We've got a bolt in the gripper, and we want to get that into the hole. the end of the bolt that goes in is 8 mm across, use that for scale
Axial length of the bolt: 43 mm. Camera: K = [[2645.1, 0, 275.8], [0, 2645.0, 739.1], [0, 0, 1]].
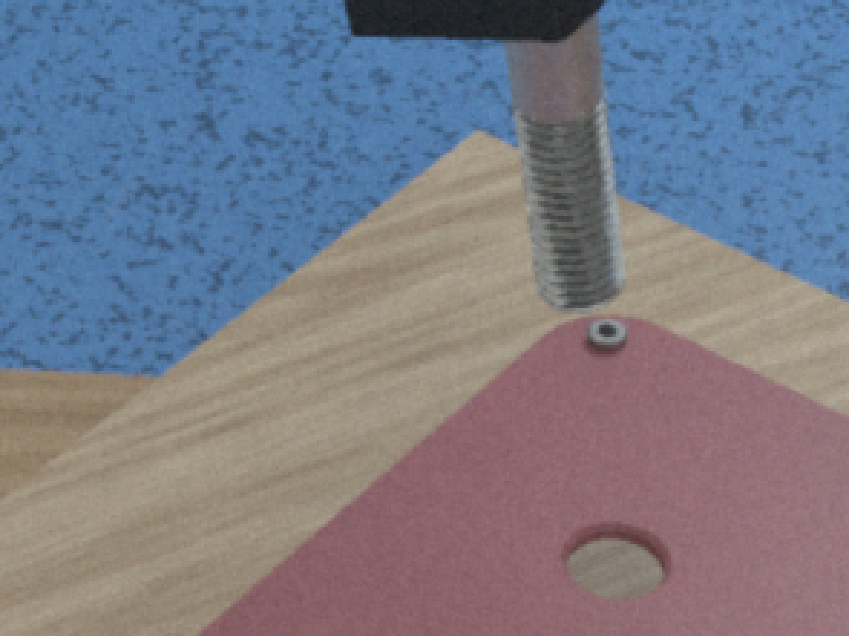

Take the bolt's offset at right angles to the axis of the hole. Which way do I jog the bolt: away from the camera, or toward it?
toward

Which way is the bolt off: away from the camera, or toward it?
away

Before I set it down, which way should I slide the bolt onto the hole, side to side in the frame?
Right

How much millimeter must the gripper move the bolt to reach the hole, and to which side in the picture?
7 mm to the right

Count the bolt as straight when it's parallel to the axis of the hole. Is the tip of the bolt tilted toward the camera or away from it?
away

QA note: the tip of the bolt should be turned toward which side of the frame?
Left

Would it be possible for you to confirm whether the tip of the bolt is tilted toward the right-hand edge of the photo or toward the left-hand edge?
It is tilted toward the right-hand edge.
